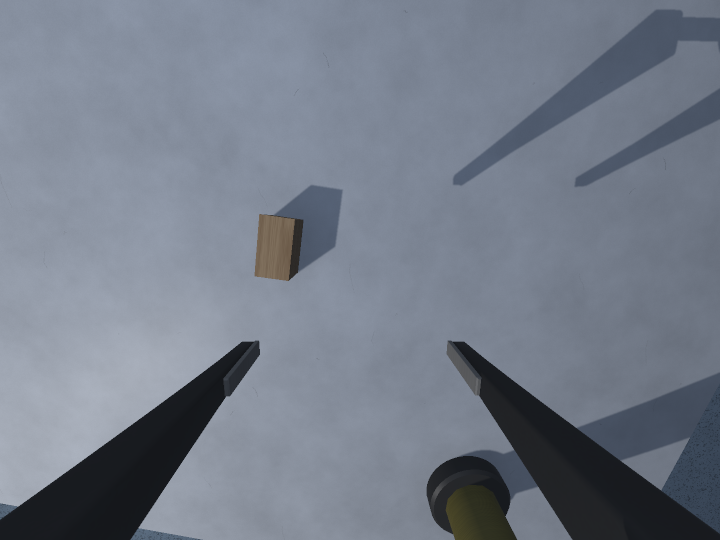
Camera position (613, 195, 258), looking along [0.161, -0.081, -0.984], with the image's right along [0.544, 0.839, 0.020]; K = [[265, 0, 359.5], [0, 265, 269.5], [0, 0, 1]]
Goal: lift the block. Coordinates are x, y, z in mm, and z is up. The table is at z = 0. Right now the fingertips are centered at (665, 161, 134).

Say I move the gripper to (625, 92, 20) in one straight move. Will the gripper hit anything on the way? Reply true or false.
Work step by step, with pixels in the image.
Path of the gripper's tip: (354, 347) to (268, 294)
Height above the table: 134 mm to 20 mm
Nothing is in the way.
Answer: false
